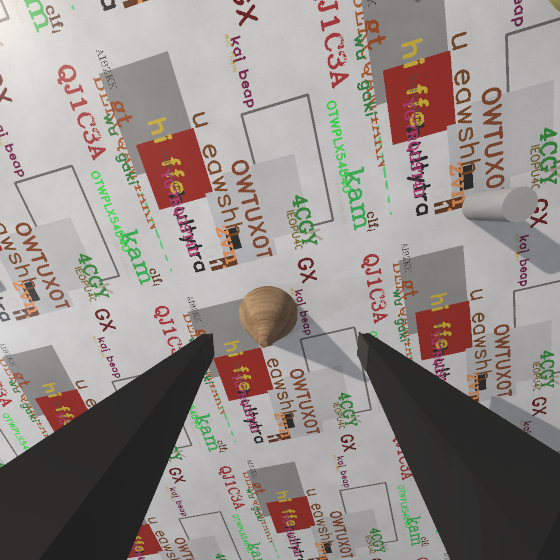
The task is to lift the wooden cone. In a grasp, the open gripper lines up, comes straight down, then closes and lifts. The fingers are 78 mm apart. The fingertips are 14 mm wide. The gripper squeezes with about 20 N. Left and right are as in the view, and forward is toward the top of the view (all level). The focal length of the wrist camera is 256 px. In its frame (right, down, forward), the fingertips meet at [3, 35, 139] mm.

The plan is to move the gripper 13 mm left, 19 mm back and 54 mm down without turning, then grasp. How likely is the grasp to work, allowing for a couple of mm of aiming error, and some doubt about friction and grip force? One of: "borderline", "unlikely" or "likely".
likely
